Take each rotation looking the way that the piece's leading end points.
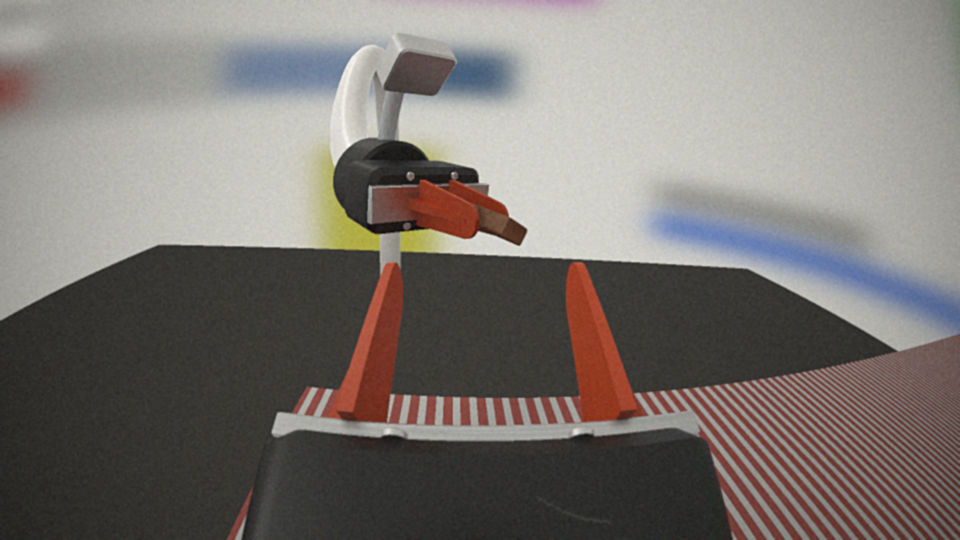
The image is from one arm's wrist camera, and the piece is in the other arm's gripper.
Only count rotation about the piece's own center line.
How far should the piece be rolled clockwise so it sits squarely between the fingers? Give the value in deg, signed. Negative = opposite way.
27
